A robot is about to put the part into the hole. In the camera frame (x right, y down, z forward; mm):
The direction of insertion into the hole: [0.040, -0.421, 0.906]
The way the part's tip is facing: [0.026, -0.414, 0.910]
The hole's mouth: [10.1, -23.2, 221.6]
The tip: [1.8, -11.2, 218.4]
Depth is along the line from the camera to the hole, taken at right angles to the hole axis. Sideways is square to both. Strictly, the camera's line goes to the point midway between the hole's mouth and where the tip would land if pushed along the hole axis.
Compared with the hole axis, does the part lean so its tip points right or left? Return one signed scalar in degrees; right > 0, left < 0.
-1
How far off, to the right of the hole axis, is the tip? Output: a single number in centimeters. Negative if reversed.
-0.8
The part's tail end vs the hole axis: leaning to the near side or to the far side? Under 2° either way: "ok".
ok
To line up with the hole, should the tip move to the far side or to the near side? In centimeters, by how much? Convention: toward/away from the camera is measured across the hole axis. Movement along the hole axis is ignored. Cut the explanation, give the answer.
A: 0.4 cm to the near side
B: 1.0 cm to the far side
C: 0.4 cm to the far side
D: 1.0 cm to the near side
D
